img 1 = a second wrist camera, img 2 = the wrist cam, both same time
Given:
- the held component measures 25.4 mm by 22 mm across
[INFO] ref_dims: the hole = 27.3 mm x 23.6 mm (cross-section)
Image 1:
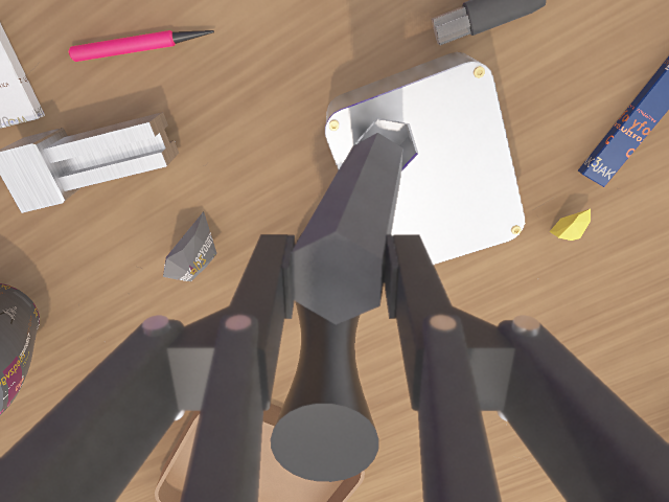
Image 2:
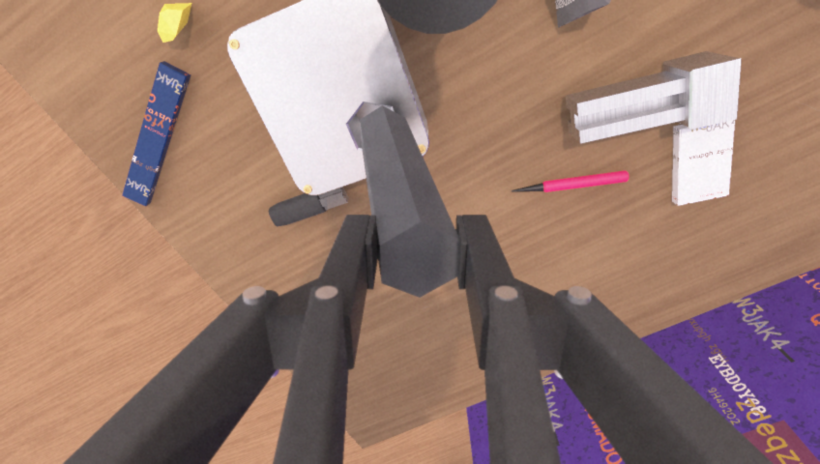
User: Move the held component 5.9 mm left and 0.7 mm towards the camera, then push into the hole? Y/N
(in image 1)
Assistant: No. That move goes the wrong way. Swing the held component's tail end 8° right and 5° away from the camera, pivoting on its tip. Twist it 20° counterclockwise, as seen from its tail end. Shift the held component 5.9 mm right and 0.7 mm towards the camera. Then slide it straight in.
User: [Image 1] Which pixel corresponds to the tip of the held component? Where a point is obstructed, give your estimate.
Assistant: x=376, y=161
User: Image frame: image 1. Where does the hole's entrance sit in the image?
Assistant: x=387, y=148
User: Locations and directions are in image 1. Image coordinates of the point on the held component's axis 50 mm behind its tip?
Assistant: x=364, y=197
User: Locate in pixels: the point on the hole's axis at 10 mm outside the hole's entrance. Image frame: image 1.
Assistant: x=389, y=154
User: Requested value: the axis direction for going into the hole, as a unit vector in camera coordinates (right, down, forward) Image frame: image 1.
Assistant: [0.01, -0.46, 0.89]
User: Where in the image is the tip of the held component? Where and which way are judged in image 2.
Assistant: x=383, y=131
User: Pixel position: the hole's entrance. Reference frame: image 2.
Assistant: x=374, y=128
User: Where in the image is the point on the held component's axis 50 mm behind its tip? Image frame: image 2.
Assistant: x=394, y=171
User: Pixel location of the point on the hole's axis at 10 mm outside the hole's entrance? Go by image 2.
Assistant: x=372, y=134
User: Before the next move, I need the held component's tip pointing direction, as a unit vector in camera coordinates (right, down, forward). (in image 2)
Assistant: [-0.14, -0.50, 0.85]
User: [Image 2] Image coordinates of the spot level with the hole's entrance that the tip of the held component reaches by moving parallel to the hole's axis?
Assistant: x=384, y=124
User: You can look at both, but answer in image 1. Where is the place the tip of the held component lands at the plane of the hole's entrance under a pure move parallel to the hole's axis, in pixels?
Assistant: x=375, y=152
